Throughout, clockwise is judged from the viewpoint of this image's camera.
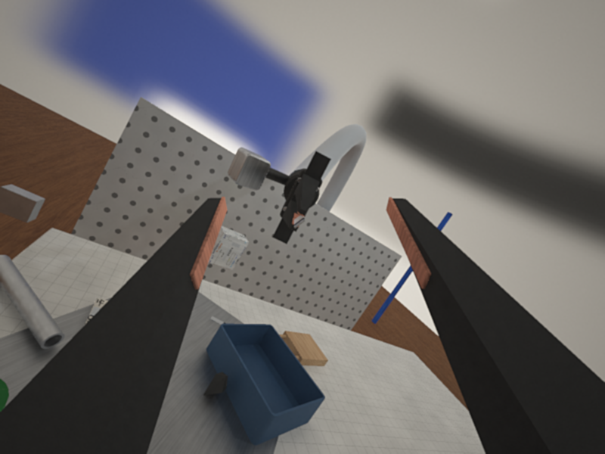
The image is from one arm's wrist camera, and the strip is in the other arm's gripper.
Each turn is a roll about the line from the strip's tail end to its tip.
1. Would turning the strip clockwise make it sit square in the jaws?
no

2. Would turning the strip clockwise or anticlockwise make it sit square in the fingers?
anticlockwise
